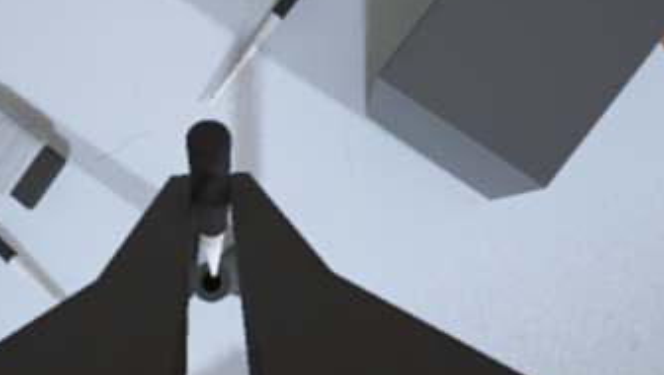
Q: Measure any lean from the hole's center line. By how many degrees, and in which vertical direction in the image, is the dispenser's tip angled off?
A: 15° down
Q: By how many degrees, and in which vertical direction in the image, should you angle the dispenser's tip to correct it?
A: 15° up
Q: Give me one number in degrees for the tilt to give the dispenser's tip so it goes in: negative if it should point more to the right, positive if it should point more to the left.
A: -10°
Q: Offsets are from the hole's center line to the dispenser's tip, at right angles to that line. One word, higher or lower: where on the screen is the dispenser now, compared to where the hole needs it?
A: higher
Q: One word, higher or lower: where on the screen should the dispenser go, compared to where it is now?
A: lower
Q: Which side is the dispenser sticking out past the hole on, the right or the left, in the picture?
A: right
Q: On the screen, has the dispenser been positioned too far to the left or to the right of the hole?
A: It has been positioned too far to the right.
